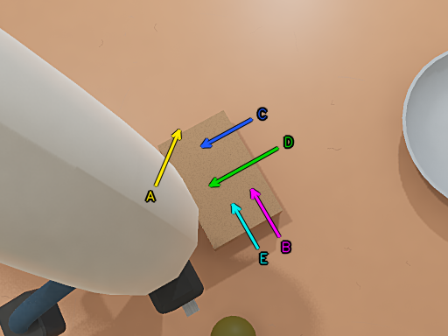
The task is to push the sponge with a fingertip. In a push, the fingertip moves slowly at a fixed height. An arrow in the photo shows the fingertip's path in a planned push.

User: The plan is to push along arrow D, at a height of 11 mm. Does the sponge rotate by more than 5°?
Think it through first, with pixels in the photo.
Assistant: The push goes from (277, 148) to (210, 185).
In the photo, it goes mostly left.
The center of mass is at (219, 180).
The push's line passes through the center of mass.
Pushing left, through the center of mass, slides it with almost no turn.
Answer: No.
